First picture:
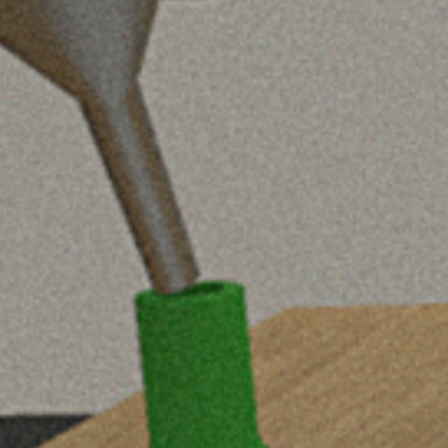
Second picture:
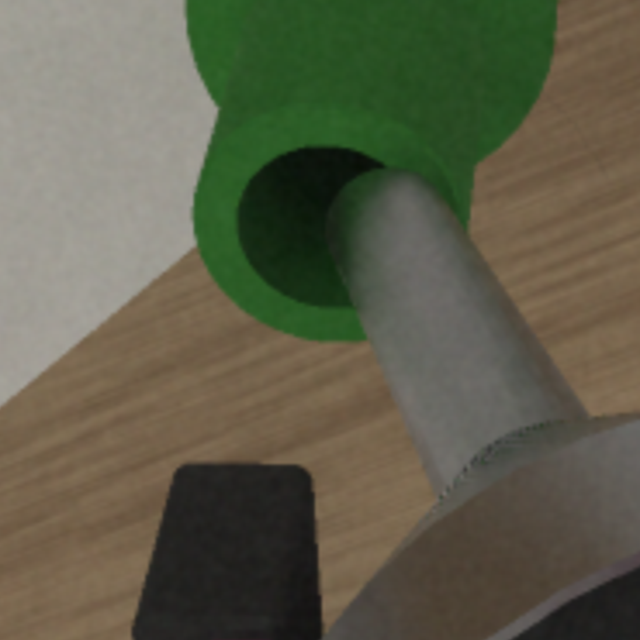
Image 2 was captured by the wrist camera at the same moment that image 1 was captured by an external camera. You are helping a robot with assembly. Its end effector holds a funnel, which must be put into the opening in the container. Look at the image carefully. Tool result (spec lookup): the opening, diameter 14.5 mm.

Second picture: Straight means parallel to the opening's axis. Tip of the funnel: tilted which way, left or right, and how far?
18° to the left

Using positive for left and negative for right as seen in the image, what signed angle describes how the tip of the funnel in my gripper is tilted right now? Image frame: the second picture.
18°

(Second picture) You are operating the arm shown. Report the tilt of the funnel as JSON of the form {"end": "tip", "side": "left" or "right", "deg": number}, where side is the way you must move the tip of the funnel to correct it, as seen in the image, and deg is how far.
{"end": "tip", "side": "right", "deg": 18}

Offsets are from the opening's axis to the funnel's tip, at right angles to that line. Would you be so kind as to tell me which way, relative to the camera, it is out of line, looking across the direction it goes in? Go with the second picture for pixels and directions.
Toward the camera

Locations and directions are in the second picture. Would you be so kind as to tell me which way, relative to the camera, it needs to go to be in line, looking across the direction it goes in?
Away from the camera

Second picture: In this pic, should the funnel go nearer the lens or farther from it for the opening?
Farther

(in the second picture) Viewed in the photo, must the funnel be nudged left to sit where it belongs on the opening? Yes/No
Yes

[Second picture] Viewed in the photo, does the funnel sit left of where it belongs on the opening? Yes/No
No

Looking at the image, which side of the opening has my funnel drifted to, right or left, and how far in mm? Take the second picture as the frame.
Right, 4.2 mm

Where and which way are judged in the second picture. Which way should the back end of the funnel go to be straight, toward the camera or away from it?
Away from the camera, by 5°.

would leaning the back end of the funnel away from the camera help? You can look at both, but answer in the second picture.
yes

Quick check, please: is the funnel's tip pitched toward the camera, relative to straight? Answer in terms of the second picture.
No
